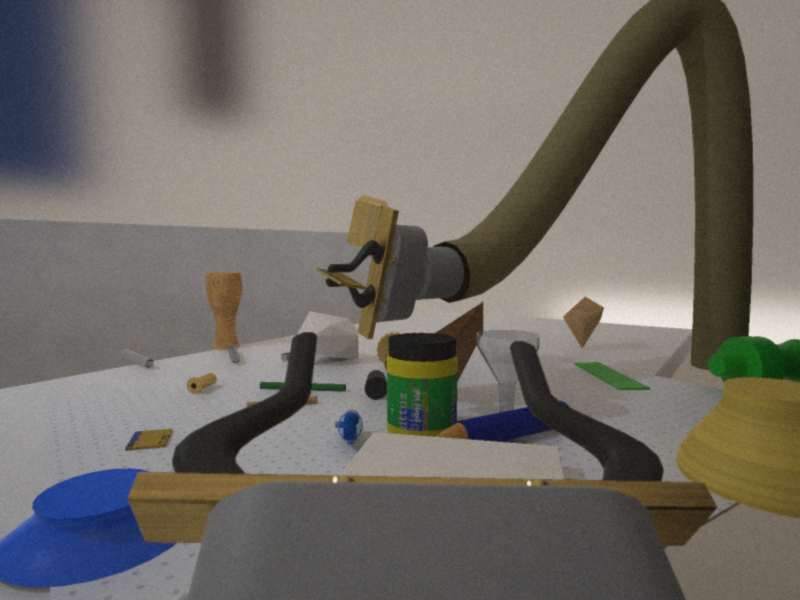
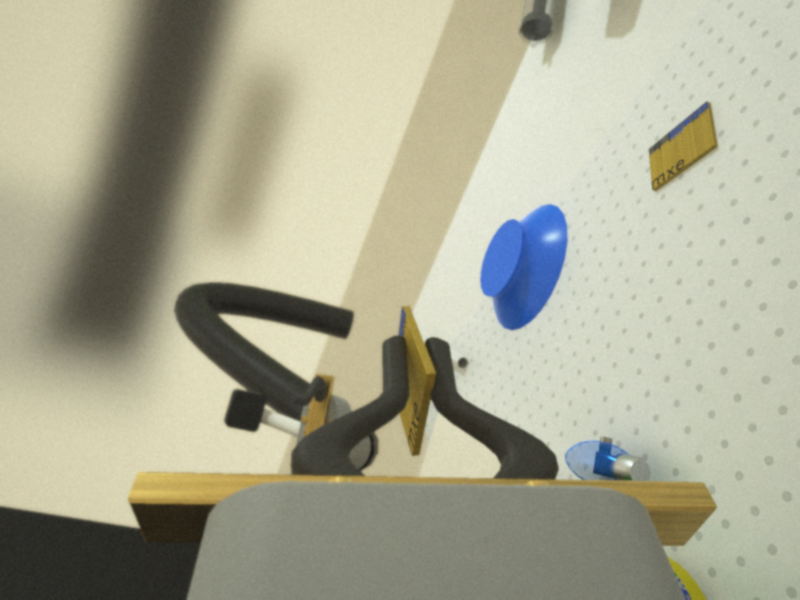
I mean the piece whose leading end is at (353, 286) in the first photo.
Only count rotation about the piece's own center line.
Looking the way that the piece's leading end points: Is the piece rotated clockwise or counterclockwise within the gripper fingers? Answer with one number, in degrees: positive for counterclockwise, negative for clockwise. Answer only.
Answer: 12
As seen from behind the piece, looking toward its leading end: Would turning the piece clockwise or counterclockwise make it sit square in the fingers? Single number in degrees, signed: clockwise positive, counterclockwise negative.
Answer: 12
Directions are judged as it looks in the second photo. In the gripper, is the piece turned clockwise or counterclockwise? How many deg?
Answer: counterclockwise, 12°
